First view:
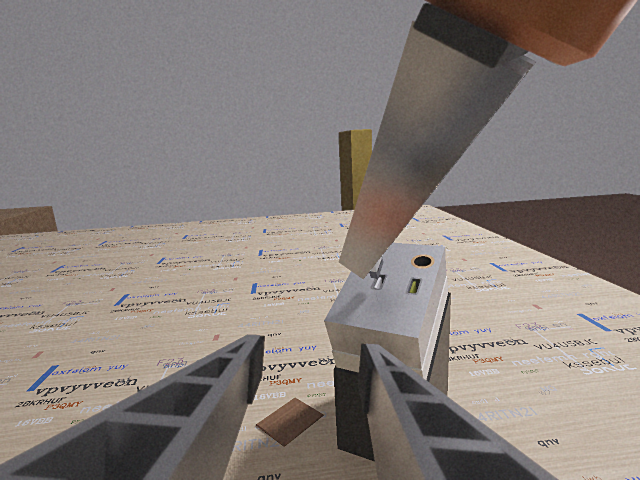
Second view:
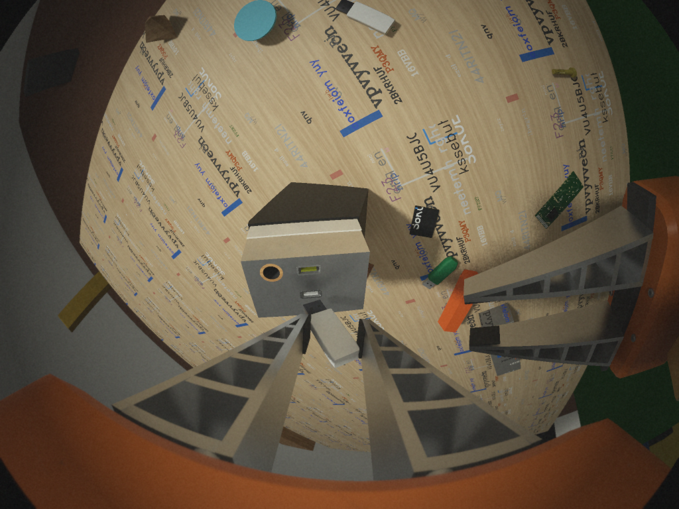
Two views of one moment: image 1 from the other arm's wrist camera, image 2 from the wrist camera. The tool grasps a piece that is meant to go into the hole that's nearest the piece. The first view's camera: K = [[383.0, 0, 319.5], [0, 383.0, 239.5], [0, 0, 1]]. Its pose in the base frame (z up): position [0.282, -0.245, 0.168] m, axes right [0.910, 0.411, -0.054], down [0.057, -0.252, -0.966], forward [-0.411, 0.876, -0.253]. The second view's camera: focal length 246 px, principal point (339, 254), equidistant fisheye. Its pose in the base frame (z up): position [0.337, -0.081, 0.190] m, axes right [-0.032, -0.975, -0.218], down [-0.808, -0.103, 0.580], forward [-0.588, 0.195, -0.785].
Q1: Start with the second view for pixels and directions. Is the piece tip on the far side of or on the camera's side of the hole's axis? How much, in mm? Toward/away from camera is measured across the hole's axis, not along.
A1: camera's side, 0.1 mm
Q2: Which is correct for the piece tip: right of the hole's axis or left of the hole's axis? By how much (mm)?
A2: left, 0.1 mm
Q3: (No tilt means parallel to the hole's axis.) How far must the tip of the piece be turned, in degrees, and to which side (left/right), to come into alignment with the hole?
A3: 20 degrees, right
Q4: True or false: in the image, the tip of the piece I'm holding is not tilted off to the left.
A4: False
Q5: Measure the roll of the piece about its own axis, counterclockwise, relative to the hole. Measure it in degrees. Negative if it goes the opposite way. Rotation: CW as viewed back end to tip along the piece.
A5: -3
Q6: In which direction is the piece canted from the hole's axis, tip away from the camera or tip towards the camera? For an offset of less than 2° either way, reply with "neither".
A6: away
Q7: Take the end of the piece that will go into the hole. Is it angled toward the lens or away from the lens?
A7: Away from the lens
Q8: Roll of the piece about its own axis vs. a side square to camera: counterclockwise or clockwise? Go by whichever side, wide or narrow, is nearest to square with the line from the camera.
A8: clockwise
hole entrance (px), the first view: (379, 281)
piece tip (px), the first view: (377, 269)
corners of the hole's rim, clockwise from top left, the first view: (378, 274), (386, 275), (380, 289), (371, 288)
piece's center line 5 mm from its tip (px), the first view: (376, 265)
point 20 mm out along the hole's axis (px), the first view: (374, 255)
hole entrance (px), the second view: (310, 294)
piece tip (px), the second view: (311, 304)
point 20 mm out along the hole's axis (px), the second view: (312, 317)
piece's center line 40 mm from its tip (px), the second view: (341, 349)
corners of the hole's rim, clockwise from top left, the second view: (301, 292), (320, 290), (320, 296), (301, 297)
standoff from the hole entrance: 9.1 mm
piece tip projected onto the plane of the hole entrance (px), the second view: (310, 294)
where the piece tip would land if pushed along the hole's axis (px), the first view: (379, 281)
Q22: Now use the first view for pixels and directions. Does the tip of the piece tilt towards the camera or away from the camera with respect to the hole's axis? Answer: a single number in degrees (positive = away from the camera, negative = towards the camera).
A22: 20
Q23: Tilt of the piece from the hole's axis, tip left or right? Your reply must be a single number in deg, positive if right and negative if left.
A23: 4
